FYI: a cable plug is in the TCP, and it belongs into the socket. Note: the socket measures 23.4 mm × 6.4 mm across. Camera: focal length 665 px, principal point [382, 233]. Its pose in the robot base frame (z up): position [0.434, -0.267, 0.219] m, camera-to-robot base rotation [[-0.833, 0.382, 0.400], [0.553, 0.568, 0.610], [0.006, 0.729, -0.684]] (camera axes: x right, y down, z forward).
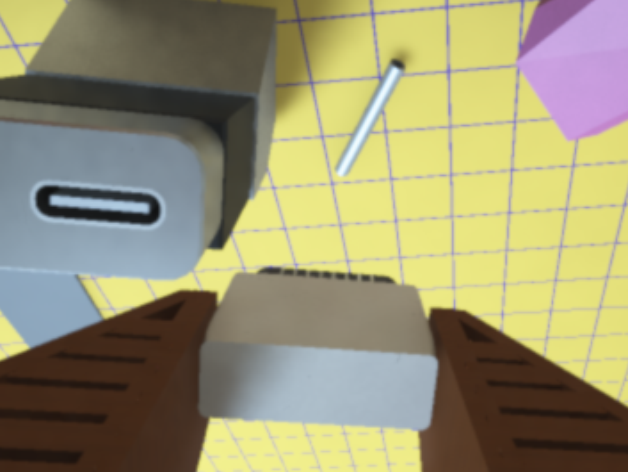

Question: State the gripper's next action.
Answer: Shift the cable plug 43.8 mm left and 7.0 mm up in the image. Then guide it straight in.
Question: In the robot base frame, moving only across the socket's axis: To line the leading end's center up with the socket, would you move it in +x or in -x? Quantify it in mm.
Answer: +x, 32.2 mm
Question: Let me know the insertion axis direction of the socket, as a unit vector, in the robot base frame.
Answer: [0.33, 0.38, -0.86]
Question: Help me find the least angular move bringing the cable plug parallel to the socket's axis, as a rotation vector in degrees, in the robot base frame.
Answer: [-2, 0, -1]
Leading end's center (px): [326, 288]
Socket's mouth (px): [98, 205]
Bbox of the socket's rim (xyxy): [35, 185, 160, 225]
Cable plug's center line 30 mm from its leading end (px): [319, 378]
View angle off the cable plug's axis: 20°
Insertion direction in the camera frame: [-0.07, -0.29, 0.96]
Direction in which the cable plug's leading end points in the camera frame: [-0.05, -0.26, 0.96]
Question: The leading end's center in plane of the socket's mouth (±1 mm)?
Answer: No
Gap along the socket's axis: 28.9 mm
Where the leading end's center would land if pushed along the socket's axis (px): [327, 235]
